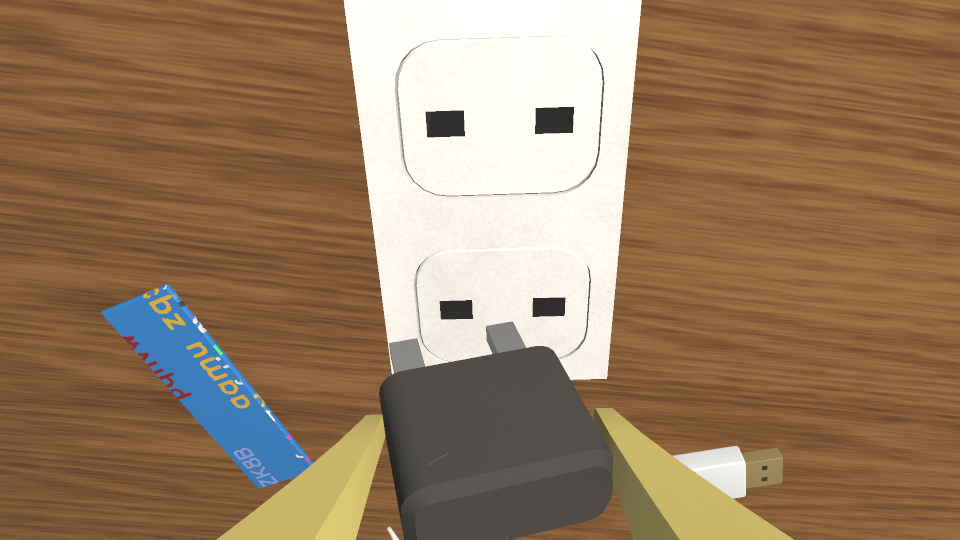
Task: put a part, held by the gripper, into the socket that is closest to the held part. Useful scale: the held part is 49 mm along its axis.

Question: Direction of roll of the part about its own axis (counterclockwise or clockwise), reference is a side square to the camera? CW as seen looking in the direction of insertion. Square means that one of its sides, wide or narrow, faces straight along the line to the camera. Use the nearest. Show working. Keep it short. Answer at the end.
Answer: Across its tip, its midline runs from [389, 348] to [512, 327]
Square to the camera, that would run from [392, 359] to [510, 316]
So it's rolled about 13° clockwise
=> clockwise
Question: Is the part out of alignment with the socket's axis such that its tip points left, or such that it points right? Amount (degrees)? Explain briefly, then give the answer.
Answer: Tip at [452, 337]
30 mm back along its center line: [485, 431]
If it were straight, that would be at [447, 435]
The difference has a component of 38.2 px right
At about 5.35 px/mm, that's 38.2 / 5.35 = 7.1 mm
Its tail end leans asin(7.1 / 30) = 14° that way, so its tip points left
=> left, 14 degrees
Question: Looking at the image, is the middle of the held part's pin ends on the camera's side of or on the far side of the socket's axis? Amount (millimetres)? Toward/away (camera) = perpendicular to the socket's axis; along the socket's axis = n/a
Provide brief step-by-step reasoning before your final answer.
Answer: Tip at [452, 337], socket at [502, 308]
Gap along the axis ≈ 10.1 mm
Pushed straight in, it lands at [453, 312]
Its miss has a component of 3.0 px away from the camera
Scale that way ≈ 3.46 px/mm
Offset = 3.0 / 3.46 = 0.9 mm
=> far side, 0.9 mm
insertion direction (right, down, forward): [-0.01, -0.52, 0.85]
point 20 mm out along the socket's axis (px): [506, 362]
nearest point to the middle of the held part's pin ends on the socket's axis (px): [504, 334]
